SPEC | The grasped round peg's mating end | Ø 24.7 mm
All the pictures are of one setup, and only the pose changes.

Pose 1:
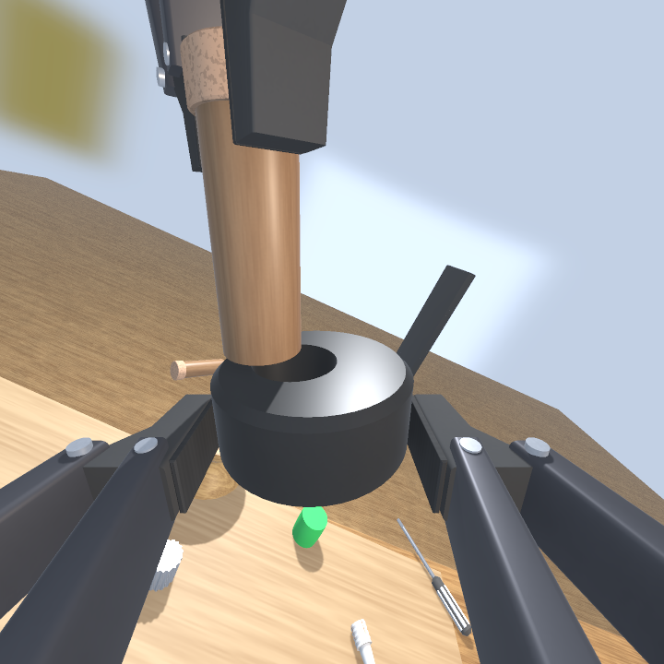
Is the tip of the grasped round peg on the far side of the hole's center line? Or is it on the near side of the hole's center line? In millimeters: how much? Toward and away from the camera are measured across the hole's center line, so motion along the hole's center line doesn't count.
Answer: 8.0 mm to the far side
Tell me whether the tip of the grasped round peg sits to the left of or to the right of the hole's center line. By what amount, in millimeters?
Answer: 9.6 mm left

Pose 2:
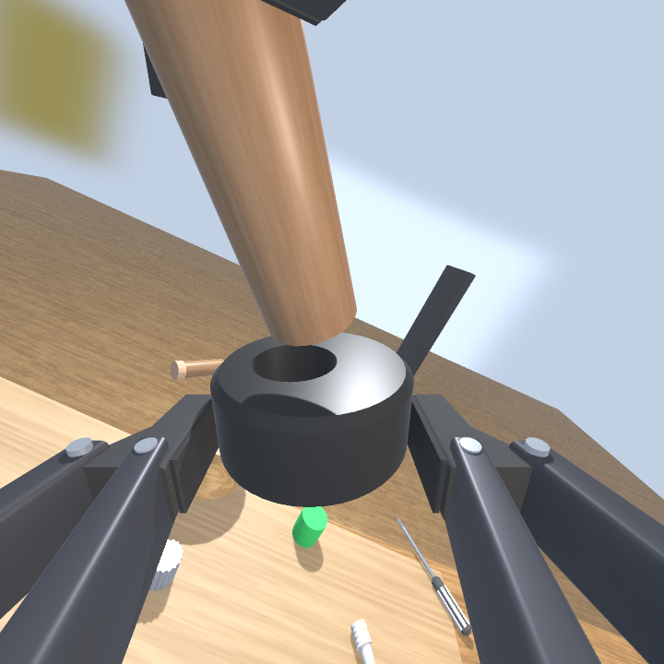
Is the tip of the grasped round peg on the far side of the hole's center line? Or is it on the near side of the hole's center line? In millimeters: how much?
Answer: 6.0 mm to the near side
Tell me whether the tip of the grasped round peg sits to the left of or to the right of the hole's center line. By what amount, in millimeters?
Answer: 5.3 mm right

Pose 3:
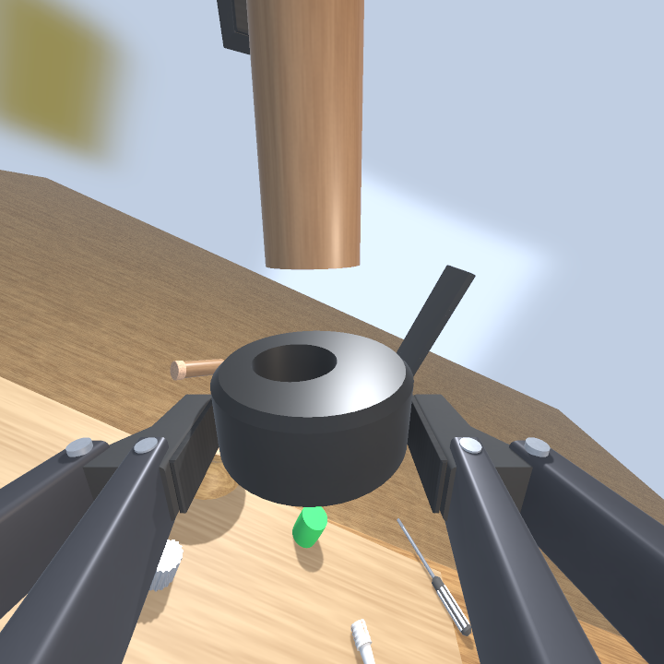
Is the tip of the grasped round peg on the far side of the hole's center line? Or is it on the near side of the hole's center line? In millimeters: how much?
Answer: 4.0 mm to the near side
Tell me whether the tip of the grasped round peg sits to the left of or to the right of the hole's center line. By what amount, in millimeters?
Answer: 5.9 mm right
